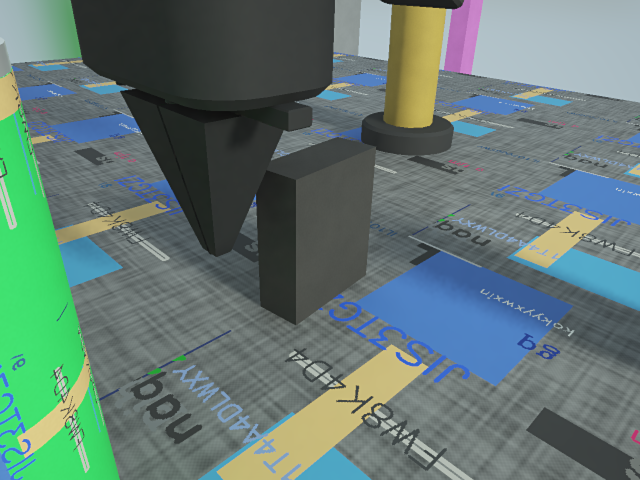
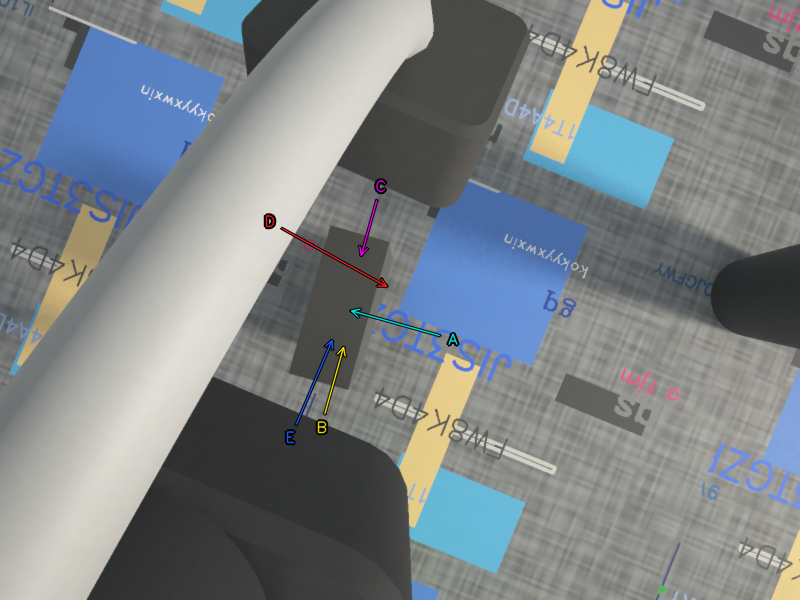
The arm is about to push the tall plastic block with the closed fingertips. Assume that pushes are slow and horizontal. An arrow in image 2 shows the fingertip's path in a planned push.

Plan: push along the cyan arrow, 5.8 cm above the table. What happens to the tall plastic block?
It starts to tip over.
